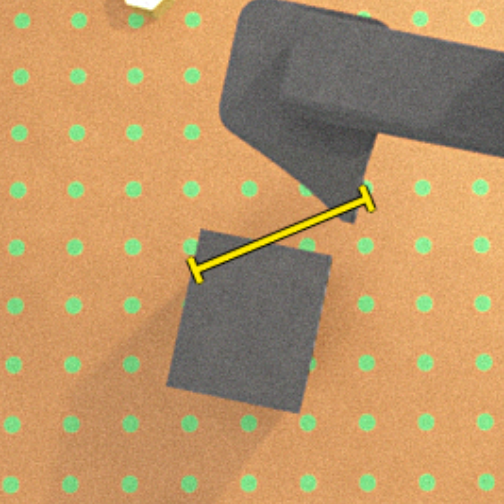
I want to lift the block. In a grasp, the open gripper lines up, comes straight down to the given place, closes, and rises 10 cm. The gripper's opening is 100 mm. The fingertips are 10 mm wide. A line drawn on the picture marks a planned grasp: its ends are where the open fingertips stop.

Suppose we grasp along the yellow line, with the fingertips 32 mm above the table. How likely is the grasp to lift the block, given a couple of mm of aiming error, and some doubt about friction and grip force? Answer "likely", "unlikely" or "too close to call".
unlikely
